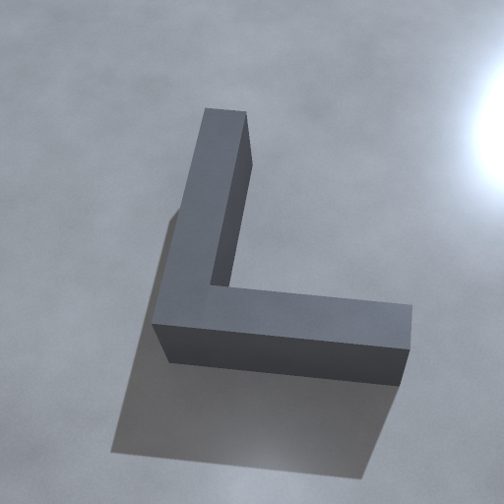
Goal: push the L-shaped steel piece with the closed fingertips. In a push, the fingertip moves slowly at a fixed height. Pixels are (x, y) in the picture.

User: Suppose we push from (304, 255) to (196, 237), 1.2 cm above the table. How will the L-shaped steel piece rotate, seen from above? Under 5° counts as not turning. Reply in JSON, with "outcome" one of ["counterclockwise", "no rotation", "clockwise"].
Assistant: {"outcome": "counterclockwise"}

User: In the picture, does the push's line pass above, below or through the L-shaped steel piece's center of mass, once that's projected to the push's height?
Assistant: Above it

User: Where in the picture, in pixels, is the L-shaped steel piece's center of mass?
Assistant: (248, 275)
